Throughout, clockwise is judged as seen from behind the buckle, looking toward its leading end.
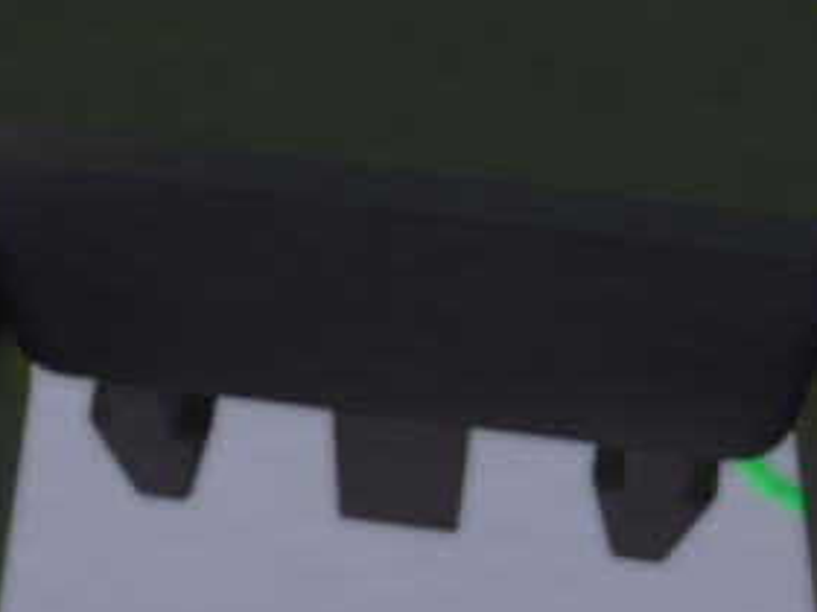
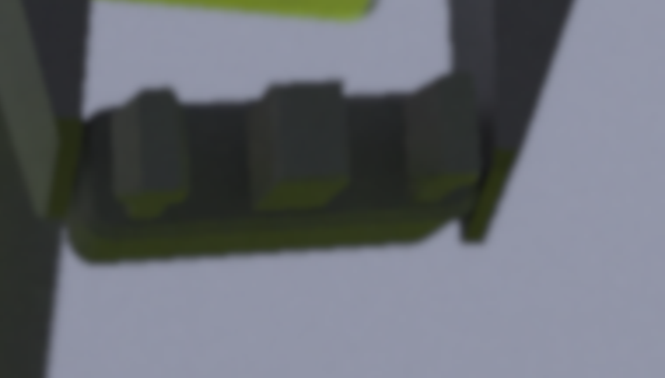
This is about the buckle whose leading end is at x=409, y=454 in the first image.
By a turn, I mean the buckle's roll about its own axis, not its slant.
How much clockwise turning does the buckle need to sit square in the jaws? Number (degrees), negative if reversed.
-7
